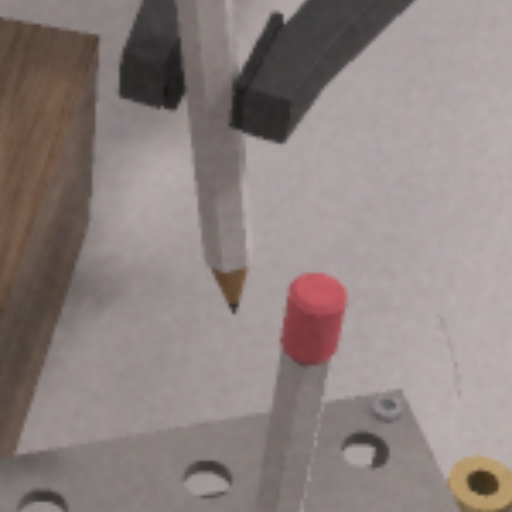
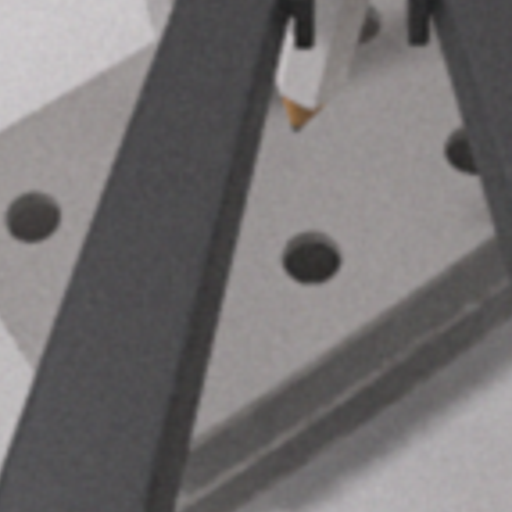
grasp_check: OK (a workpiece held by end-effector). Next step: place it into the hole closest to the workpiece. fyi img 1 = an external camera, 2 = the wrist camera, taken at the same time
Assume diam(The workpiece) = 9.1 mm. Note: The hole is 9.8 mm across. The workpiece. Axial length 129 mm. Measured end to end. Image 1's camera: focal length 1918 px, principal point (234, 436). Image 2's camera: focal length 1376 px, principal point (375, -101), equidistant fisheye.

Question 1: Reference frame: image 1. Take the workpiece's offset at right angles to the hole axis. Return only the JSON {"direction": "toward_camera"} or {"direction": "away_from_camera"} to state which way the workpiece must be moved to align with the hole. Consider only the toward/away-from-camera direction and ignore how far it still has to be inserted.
{"direction": "toward_camera"}
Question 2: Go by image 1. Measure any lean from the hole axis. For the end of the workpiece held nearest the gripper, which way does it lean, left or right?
left
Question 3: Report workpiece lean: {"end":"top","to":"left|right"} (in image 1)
{"end":"top","to":"left"}
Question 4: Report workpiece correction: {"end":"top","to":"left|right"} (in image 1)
{"end":"top","to":"right"}
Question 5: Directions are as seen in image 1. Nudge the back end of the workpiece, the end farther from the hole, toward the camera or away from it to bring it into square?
Toward the camera
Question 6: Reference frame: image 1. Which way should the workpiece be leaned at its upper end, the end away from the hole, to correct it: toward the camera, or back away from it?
Toward the camera
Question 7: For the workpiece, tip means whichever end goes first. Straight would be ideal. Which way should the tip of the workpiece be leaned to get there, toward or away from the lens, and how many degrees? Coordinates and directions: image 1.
Away from the lens, 3°
